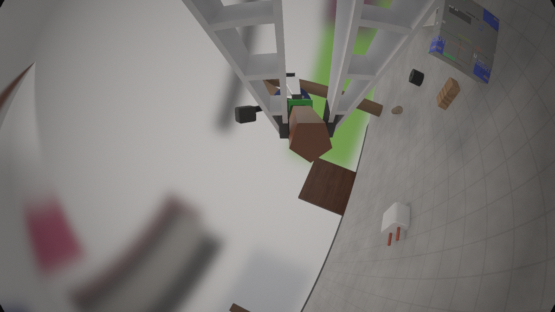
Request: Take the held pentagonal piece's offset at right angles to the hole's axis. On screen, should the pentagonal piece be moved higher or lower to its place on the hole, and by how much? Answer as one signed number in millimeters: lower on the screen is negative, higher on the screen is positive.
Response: -4 mm
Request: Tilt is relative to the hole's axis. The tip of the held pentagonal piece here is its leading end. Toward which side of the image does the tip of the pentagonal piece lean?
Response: Right
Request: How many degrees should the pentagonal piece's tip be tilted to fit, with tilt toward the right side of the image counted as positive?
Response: -2°
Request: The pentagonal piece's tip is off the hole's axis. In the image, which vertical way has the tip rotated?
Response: Up
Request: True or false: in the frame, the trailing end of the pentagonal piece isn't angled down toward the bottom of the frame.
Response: False
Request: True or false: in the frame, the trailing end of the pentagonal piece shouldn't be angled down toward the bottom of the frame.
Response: True
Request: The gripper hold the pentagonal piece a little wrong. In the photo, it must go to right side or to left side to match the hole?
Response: Right side
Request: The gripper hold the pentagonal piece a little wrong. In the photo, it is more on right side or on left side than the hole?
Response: Left side
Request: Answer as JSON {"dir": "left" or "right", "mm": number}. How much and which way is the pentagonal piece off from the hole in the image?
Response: {"dir": "left", "mm": 2}
